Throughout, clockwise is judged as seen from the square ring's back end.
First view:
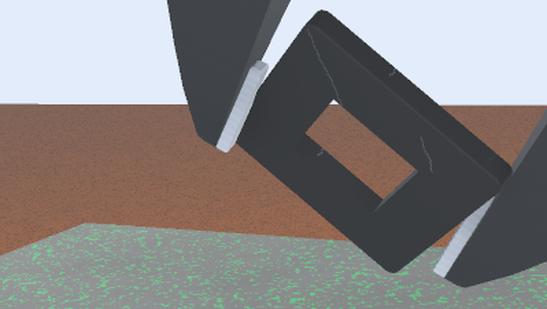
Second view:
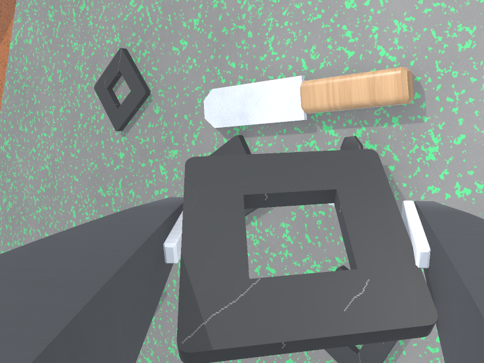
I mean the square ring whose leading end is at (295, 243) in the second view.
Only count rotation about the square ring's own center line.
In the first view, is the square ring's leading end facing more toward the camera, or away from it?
Toward

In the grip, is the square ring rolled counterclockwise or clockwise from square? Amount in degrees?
11° counterclockwise

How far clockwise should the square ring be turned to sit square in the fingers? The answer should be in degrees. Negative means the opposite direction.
+11
